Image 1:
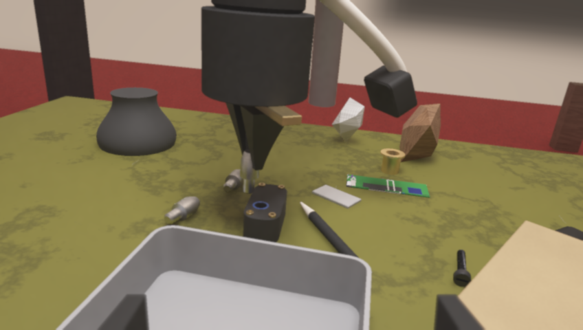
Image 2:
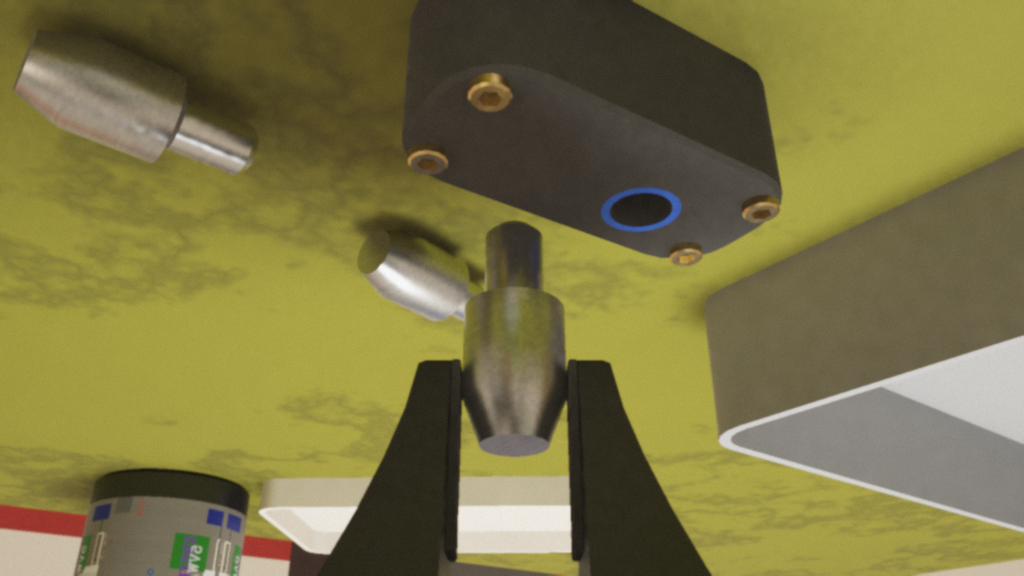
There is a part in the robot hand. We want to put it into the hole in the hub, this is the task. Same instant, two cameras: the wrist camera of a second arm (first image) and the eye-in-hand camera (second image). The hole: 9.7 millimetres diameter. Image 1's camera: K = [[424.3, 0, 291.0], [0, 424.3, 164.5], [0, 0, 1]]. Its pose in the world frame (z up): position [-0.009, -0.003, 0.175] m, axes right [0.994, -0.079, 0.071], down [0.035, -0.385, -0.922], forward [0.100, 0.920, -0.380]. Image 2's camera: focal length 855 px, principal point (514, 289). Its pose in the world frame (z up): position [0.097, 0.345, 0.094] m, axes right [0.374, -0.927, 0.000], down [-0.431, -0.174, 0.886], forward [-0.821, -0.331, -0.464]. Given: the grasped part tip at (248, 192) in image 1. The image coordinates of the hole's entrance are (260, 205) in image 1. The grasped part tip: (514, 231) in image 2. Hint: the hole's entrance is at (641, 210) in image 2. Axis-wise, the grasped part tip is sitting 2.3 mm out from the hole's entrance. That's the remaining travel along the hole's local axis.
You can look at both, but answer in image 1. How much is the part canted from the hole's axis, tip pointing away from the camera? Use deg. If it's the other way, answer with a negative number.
0
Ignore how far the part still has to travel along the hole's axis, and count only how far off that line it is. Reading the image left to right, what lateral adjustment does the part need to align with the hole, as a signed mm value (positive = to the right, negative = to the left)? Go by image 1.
+10.0 mm
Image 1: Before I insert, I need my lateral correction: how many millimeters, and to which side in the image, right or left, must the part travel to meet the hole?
10.0 mm, right
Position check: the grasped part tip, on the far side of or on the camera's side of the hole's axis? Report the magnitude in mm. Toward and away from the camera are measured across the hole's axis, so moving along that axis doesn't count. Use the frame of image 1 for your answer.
Far side, 17.1 mm
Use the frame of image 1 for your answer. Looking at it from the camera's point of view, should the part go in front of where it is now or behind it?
front
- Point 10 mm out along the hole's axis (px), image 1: (261, 193)
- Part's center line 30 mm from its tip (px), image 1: (250, 157)
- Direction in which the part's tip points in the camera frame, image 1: [-0.09, 0.92, 0.37]
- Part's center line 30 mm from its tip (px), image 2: (514, 413)
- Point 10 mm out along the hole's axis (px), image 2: (645, 266)
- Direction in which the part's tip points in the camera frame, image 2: [0.00, -0.88, 0.48]
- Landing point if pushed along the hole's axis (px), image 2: (514, 218)
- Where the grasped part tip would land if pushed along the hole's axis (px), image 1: (248, 194)
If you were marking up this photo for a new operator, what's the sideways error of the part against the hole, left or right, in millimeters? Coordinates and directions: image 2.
Left, 19.8 mm
